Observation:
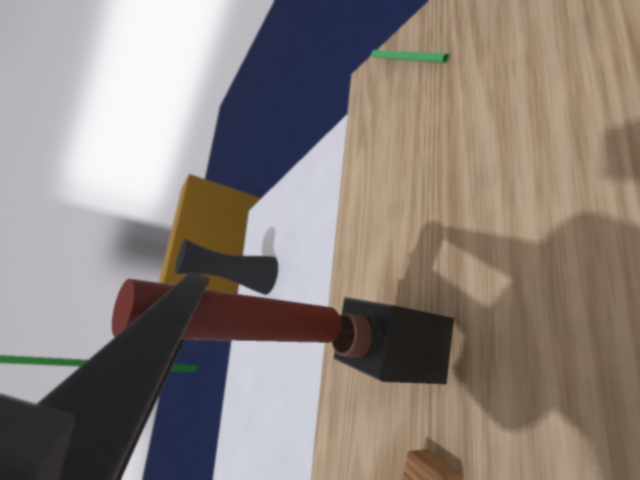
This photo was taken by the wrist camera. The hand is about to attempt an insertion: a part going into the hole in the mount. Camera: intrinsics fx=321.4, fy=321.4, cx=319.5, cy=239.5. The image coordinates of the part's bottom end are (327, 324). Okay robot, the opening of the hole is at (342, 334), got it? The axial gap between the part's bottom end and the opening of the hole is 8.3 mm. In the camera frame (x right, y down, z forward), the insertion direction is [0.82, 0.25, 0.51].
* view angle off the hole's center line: 52.3°
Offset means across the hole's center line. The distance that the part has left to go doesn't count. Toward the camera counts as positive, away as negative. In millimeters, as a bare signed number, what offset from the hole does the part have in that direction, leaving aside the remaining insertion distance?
-4.3
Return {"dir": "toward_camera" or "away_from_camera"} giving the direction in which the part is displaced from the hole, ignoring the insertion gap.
{"dir": "away_from_camera"}
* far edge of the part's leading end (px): (315, 323)
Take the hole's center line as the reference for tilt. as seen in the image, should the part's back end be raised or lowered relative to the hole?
it should be raised.
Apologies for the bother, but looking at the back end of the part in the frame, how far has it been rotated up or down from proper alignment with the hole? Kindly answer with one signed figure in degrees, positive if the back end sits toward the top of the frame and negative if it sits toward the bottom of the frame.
-2.5°
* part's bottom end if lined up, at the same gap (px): (331, 332)
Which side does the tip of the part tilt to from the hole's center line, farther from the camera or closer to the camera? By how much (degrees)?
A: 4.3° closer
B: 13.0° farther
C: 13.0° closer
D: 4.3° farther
B
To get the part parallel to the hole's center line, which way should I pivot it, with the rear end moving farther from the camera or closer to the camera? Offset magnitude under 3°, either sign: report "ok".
farther
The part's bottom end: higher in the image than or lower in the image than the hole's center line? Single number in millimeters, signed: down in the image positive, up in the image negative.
-4.1
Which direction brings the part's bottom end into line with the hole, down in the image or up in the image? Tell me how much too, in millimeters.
4.1 mm down
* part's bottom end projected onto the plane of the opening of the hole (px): (339, 326)
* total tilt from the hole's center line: 13.2°
